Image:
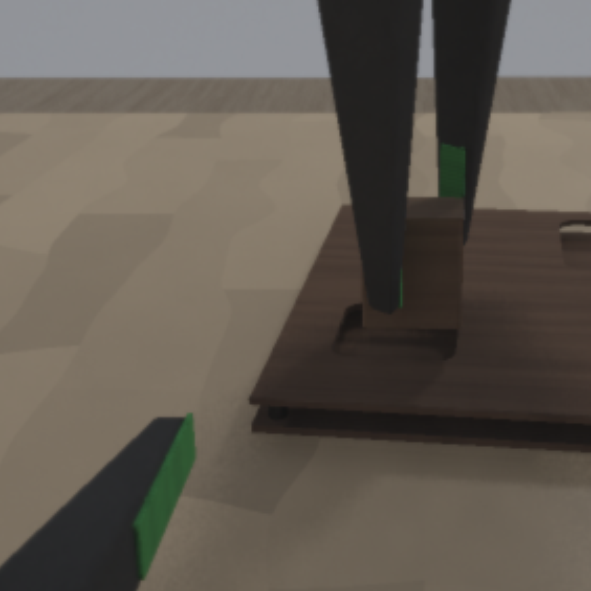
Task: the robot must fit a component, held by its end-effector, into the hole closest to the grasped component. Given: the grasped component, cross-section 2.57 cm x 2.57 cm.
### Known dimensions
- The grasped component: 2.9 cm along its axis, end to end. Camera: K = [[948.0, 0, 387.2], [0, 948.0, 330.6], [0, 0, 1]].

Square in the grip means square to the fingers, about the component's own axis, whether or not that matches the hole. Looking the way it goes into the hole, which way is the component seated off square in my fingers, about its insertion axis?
Counterclockwise
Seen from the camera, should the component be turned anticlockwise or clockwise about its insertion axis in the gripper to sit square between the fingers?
Clockwise
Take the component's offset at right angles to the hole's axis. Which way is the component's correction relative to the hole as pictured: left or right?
Left
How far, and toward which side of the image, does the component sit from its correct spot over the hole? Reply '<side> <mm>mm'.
right 4.4mm
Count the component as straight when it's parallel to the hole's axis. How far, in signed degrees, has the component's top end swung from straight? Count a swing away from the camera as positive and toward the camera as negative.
+7.1°
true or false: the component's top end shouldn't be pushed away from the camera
true
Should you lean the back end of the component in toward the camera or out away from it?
toward
